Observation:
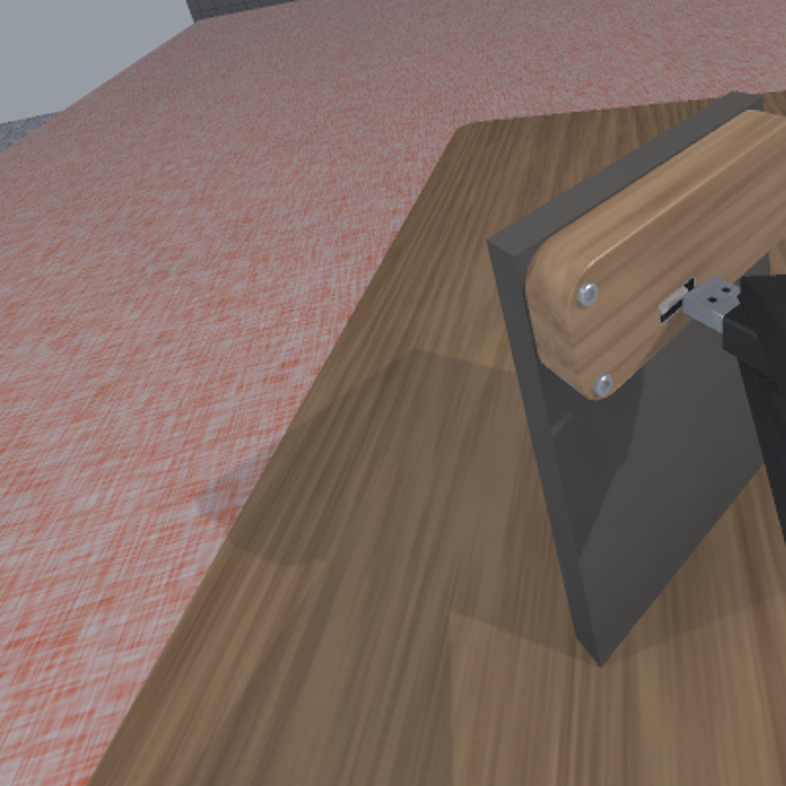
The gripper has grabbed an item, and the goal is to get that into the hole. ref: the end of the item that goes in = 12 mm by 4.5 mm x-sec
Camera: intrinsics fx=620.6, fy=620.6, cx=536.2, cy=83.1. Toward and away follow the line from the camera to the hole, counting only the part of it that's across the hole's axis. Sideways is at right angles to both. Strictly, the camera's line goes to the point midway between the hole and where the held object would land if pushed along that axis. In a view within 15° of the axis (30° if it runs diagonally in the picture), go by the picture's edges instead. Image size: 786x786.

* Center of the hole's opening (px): (677, 300)
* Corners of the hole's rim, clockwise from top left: (658, 306), (693, 276), (695, 294), (660, 324)
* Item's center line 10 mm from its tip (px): (735, 312)
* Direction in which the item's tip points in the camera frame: [-0.64, -0.17, 0.75]
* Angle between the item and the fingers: 40.5°
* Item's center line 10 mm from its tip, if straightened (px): (735, 312)
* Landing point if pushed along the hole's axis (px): (690, 289)

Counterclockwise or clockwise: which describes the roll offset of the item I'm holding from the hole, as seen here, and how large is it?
Clockwise, 8.4°.

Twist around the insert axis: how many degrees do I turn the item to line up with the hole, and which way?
8.4°, counterclockwise

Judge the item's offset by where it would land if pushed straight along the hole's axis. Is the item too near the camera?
No

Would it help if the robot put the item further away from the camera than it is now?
No
